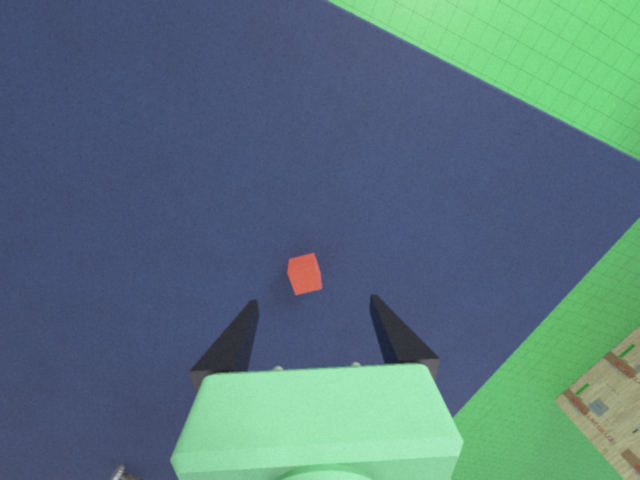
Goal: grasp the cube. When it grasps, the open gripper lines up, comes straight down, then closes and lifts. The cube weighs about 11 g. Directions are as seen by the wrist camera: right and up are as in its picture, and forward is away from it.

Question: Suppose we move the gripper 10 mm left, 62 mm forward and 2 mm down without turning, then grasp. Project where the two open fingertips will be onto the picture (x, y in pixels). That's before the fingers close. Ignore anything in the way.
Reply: [263, 291] and [345, 288]

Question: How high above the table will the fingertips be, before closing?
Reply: 6 mm

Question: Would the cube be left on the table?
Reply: Yes

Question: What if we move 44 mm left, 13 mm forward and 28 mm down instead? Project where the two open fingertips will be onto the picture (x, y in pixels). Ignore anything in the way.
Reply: [202, 340] and [306, 335]

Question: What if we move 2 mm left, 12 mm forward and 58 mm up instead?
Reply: [259, 224] and [363, 221]

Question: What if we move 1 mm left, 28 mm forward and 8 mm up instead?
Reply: [265, 288] and [361, 284]

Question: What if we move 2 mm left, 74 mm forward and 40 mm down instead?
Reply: [274, 327] and [353, 324]

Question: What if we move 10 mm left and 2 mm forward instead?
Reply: [244, 306] and [355, 302]

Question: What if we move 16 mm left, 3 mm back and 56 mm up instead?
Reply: [233, 224] and [346, 221]

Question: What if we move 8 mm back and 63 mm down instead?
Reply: [255, 407] and [372, 400]

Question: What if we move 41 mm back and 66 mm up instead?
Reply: [239, 202] and [385, 198]
